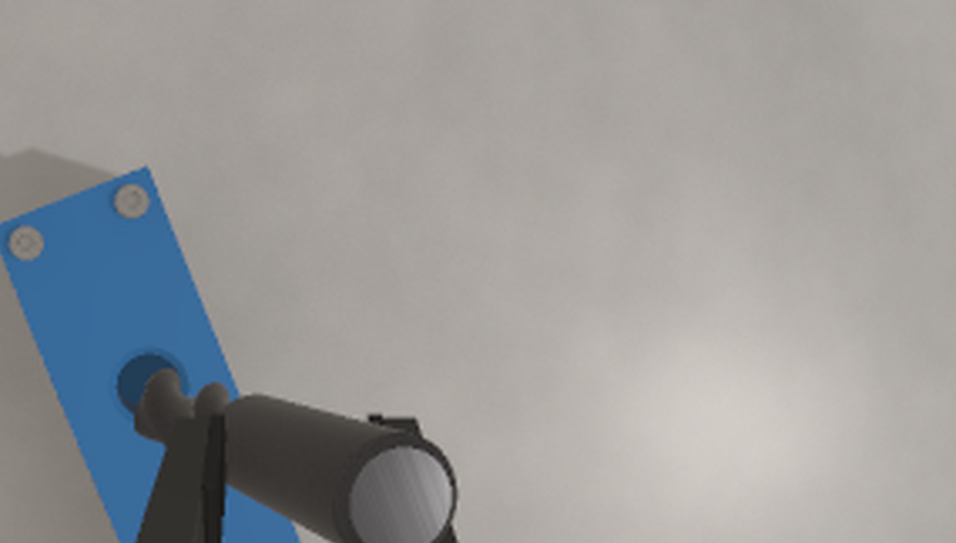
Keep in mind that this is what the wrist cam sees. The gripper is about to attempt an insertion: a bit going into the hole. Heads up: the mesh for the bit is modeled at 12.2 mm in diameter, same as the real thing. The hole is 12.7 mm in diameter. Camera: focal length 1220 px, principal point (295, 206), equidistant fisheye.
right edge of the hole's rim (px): (181, 386)

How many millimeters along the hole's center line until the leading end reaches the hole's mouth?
Hard to tell from nearly end-on: roughly 15 to 40 mm. A look from the side would help.
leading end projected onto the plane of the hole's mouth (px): (149, 386)
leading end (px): (156, 403)
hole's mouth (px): (149, 386)
